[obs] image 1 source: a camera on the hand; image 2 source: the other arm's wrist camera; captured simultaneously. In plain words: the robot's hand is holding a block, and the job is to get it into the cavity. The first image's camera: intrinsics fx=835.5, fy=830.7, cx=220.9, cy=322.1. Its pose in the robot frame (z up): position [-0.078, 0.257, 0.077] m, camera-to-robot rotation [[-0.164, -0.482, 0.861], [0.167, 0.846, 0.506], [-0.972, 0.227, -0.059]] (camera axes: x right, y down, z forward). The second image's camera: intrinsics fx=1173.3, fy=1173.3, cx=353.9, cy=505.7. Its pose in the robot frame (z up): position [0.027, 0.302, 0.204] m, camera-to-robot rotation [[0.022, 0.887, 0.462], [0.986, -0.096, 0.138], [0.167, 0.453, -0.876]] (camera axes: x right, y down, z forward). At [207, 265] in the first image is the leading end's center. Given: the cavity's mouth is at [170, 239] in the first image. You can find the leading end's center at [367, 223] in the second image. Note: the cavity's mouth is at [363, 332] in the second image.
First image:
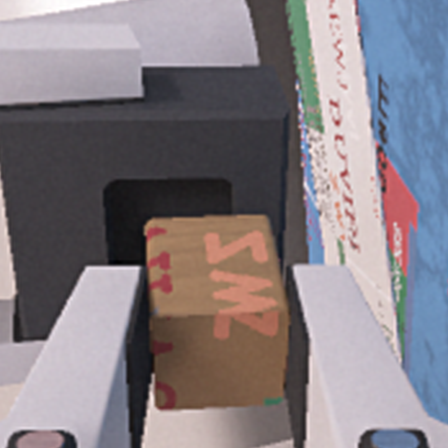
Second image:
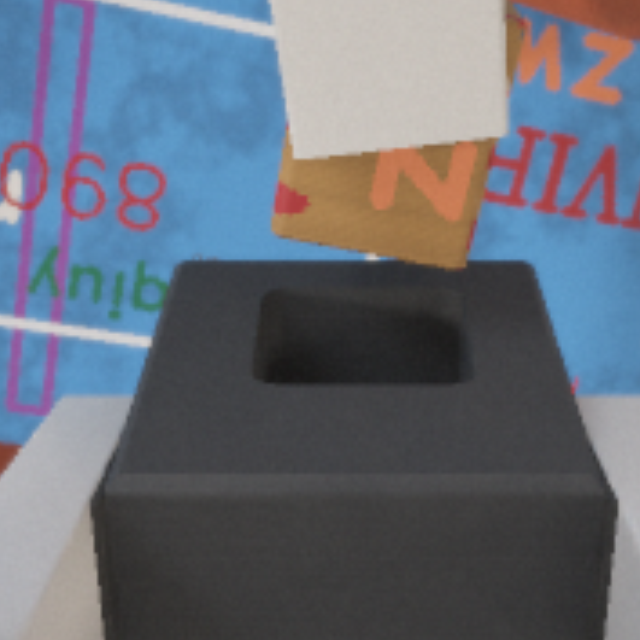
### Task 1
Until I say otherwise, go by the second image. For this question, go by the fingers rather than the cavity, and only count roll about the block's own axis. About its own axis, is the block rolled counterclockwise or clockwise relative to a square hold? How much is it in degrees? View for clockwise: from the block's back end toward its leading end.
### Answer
clockwise, 0.7°
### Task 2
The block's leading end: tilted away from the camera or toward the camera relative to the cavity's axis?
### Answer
toward
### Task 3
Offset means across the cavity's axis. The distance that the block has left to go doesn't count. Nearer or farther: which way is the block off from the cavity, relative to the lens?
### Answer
Farther
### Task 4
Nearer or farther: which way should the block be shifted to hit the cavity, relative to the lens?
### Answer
Nearer
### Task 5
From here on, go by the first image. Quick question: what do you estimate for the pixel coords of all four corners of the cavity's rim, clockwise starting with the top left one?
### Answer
[101, 179], [235, 177], [234, 294], [110, 296]
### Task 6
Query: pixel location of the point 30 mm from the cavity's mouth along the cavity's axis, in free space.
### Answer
[168, 315]
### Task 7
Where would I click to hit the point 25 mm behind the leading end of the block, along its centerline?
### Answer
[219, 357]
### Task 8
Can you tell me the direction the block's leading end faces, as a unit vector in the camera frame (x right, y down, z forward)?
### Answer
[-0.09, -0.66, 0.75]
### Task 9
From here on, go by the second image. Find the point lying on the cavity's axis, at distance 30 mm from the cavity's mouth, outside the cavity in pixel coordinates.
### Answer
[364, 70]
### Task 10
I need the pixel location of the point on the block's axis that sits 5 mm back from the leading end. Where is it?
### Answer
[375, 181]
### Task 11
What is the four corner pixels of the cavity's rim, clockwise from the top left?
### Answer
[263, 287], [462, 287], [480, 384], [248, 384]
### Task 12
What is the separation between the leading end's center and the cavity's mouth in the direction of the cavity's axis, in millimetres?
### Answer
10.8 mm
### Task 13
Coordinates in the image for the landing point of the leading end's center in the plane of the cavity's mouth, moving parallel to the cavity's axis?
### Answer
[366, 306]
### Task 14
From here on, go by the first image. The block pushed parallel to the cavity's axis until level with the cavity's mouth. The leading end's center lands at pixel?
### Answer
[206, 240]
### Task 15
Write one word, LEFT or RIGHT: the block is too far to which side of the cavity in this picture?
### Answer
RIGHT
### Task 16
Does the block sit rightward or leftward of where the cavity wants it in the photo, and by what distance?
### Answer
Rightward, 7.1 mm
